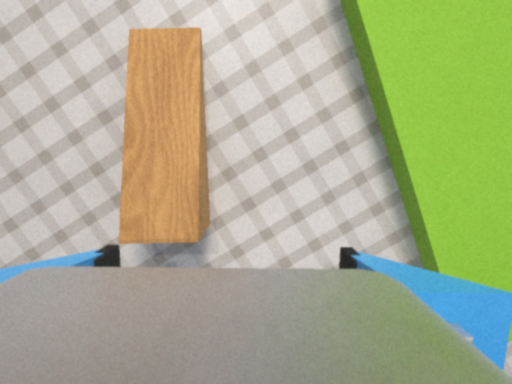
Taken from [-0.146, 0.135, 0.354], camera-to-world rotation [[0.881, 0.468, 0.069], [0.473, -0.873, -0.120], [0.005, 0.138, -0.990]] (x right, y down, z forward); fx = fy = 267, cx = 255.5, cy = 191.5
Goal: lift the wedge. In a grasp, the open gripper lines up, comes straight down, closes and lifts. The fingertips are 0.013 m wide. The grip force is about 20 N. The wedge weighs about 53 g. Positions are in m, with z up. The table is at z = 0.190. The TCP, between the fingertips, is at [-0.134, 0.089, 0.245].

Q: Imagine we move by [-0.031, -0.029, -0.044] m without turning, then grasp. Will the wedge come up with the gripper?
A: No

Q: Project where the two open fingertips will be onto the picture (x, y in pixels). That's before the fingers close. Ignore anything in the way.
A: [89, 250] and [245, 251]

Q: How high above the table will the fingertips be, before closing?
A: 0.012 m

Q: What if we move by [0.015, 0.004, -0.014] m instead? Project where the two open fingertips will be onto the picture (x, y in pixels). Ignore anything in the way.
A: [167, 256] and [360, 258]

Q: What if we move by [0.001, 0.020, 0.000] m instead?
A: [143, 222] and [366, 224]
